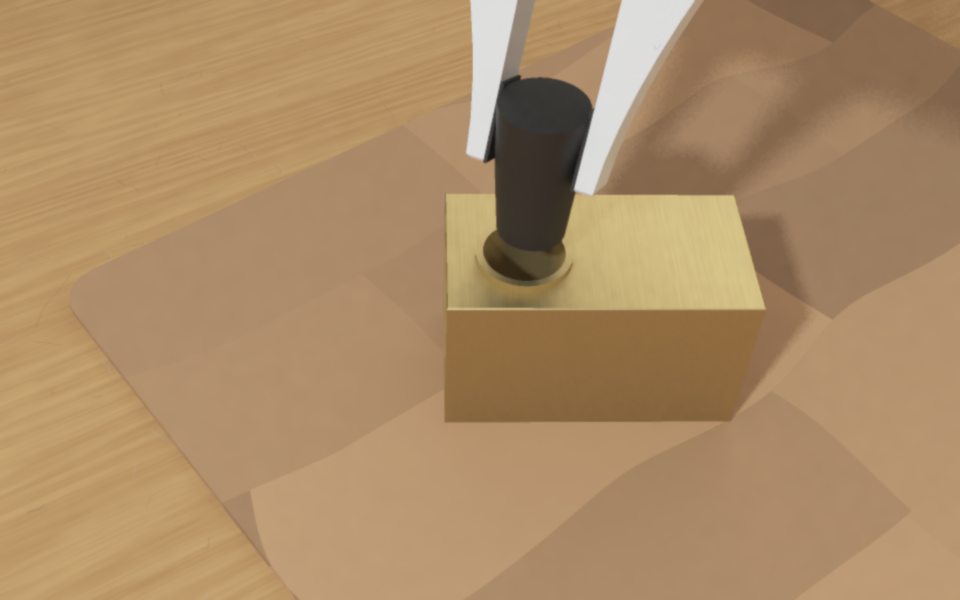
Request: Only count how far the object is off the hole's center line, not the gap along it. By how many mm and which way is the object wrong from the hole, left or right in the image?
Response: 1.2 mm right
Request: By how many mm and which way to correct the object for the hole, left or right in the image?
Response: 1.2 mm left
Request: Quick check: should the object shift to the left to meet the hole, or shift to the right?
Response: It should shift to the left.
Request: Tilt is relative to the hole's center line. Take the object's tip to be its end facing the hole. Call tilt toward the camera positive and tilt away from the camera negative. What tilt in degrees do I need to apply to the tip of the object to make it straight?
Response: -2°
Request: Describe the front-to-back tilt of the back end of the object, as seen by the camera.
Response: Leaning away from the camera
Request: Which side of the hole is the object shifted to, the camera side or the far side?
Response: The far side, 3.6 mm.
